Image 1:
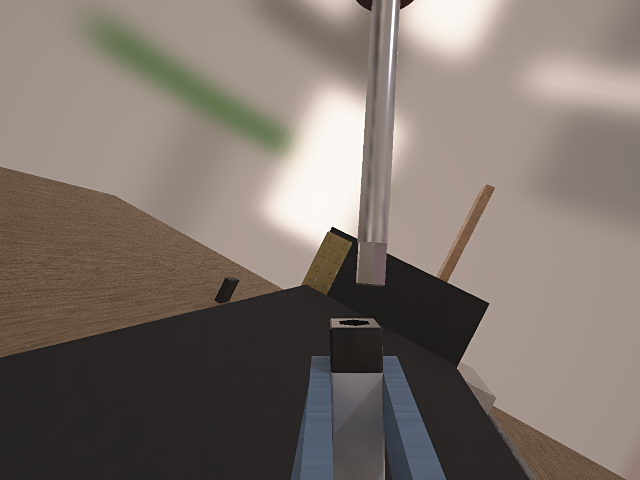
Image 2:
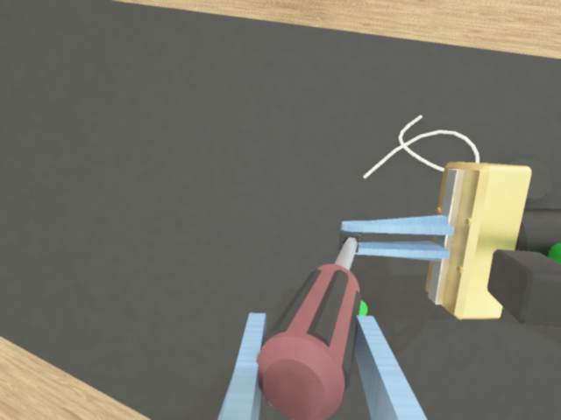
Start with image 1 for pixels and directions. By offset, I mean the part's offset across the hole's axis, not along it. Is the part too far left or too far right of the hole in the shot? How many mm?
Right, 3.9 mm

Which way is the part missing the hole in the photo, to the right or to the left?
It's missing it to the right.

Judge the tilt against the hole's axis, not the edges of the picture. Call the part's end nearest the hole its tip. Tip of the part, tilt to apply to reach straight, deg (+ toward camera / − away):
-2°

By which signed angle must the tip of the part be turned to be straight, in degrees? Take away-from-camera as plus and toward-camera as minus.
+2°

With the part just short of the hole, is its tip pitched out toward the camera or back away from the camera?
Out toward the camera

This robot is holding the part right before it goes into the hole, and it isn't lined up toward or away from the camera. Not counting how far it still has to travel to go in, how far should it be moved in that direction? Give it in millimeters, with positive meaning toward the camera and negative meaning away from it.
-1.5 mm

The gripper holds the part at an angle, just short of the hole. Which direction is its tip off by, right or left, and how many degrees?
Left, 4 degrees
